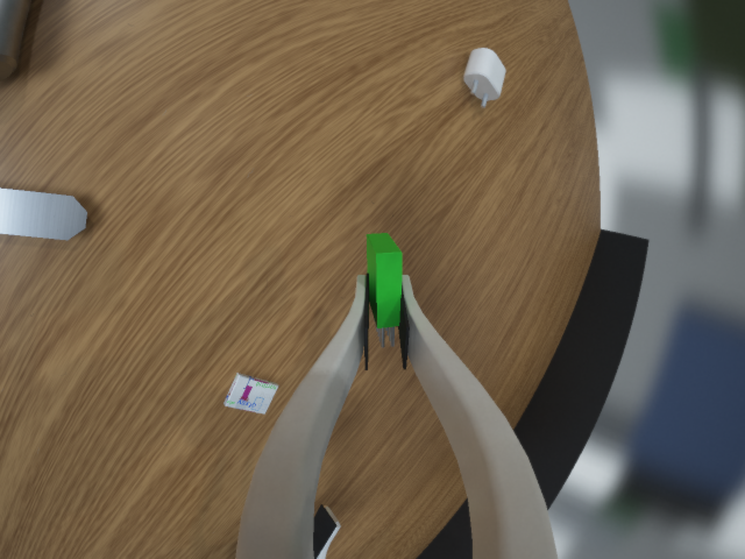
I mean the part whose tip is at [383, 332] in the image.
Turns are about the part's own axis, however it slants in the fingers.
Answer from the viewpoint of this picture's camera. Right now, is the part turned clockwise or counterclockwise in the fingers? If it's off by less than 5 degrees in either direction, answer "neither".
counterclockwise
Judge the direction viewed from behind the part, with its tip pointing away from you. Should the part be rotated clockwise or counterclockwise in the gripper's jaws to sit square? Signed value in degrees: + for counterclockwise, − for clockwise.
-9
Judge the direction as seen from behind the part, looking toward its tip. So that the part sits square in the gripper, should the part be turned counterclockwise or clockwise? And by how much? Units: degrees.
clockwise, 9 degrees
